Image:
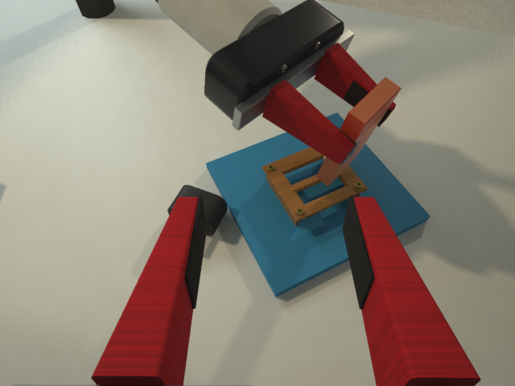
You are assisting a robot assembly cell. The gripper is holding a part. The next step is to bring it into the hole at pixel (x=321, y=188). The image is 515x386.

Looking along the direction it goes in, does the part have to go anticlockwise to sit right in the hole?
No

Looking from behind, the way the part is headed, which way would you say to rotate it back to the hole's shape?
Clockwise.

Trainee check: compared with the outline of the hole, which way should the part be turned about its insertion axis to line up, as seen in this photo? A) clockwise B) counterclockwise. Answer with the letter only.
A

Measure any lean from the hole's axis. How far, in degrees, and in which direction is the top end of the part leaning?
8° to the right

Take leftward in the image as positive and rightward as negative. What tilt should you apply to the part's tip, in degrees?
-8°

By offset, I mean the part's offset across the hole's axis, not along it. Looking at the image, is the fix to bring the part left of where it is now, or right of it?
The fix is to bring it left.

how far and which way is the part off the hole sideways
7.6 mm right

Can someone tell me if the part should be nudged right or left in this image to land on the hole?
It should be nudged left.

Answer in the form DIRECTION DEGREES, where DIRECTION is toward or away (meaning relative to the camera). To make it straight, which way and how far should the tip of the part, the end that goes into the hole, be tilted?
toward 8

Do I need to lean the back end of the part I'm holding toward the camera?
No.

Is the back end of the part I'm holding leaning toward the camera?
Yes.

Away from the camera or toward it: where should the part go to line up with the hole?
Toward it

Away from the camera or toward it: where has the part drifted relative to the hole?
Away from it
